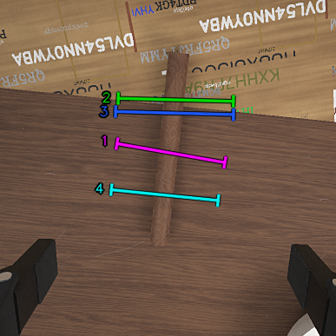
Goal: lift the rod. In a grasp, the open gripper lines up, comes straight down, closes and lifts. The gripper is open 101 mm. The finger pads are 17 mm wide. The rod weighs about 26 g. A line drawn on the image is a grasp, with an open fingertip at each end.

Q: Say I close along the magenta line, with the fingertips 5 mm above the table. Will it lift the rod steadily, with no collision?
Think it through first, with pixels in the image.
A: Open fingertips: [117, 143] and [224, 162]
Way in: clear.
The fingers overlap it by 13 mm from their tips.
Width at the pads: 18 mm
Once gripped, the pads press on it head-on.
Weight: about 26 g
Center of mass: [168, 154], 1 mm horizontally from the middle of where it's gripped
The pads can hold that.
Answer: Yes
